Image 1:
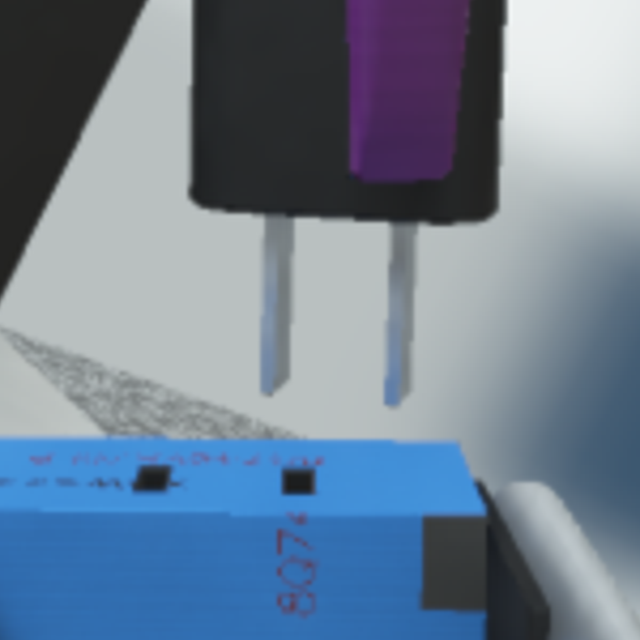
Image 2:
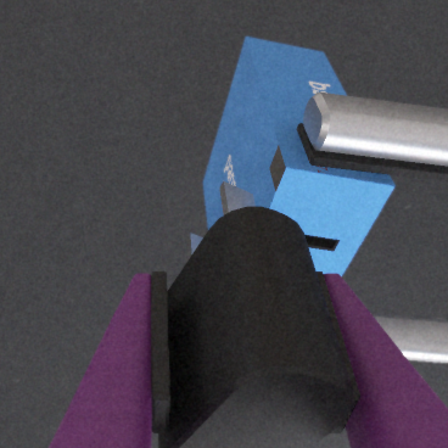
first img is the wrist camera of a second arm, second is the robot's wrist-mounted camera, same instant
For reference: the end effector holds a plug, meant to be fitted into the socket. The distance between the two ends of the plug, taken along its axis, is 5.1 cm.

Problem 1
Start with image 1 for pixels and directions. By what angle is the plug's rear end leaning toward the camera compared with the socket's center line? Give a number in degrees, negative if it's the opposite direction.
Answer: -1
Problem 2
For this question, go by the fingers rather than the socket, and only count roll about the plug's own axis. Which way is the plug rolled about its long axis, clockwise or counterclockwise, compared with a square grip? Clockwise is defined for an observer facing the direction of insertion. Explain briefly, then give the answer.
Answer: Across its leading end, its midline runs from (267,388) to (404,401)
Square in the fingers, that would run from (266,396) to (403,394)
So it's rolled about 25° clockwise
Answer: clockwise
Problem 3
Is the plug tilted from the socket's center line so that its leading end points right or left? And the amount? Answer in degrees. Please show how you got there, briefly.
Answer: Leading end at (335,395)
20 mm back along its center line: (341,198)
If it were straight, that would be at (337,198)
The difference has a component of 4.9 px right
At about 10.1 px/mm, that's 4.9 / 10.1 = 0.5 mm
Its rear end leans asin(0.5 / 20) = 1° that way, so its leading end points left
Answer: left, 1 degree
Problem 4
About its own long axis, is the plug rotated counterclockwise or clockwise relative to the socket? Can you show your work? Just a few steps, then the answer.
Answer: Across its leading end, its midline runs from (267,388) to (404,401)
Matched to the socket, that would run from (264,393) to (405,397)
So it's rolled about 15° clockwise
Answer: clockwise
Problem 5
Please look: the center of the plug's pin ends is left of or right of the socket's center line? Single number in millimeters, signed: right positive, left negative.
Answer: 10.2
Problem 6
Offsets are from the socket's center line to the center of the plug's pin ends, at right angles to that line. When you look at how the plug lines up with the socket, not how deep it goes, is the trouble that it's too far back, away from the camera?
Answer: Yes
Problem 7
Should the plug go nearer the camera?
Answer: Yes
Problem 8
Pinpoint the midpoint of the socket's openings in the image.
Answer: (225,479)
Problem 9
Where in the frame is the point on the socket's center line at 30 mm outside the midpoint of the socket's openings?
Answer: (225,137)
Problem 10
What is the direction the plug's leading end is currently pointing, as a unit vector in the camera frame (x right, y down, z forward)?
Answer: [-0.02, 0.99, 0.13]
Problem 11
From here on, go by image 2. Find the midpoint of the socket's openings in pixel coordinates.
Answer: (307,266)
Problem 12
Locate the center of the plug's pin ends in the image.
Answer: (218,215)
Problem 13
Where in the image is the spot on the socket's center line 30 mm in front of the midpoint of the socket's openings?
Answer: (339,377)
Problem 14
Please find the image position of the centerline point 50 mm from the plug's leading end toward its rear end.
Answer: (248,438)
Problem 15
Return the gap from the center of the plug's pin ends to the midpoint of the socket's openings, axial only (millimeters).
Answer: 1.9 mm
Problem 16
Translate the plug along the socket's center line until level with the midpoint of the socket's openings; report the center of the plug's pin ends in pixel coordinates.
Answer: (217,210)
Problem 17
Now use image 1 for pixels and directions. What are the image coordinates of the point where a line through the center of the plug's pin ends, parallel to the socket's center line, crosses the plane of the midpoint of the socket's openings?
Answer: (335,413)
